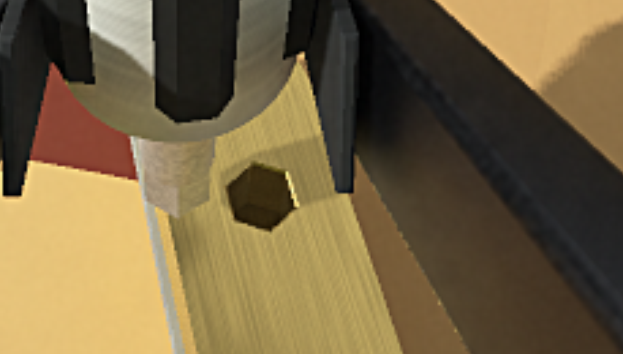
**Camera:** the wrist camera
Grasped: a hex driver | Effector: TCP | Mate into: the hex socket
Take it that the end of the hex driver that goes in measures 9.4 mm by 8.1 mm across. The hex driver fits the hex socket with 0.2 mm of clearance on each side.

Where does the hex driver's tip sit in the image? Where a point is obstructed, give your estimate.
(177, 184)
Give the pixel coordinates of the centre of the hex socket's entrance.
(261, 195)
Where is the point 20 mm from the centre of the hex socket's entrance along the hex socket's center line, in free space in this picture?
(271, 116)
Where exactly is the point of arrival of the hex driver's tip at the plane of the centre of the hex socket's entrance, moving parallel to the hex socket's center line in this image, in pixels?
(176, 212)
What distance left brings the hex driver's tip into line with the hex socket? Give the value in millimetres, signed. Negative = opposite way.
-11.2
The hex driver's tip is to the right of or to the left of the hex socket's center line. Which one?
Left
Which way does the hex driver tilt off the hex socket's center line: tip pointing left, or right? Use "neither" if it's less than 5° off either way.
neither
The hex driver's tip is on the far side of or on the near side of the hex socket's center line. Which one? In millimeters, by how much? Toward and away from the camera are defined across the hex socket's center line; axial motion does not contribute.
3.6 mm to the near side
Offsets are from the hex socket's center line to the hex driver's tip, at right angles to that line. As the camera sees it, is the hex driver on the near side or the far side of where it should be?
the near side
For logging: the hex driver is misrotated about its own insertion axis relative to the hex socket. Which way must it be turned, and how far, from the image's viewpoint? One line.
counterclockwise 12 degrees
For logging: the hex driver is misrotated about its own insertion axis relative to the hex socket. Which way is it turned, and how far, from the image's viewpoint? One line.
clockwise 12 degrees
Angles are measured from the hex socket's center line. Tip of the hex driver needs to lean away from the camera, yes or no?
No
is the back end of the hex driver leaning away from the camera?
no
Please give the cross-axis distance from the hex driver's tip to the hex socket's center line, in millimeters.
11.7
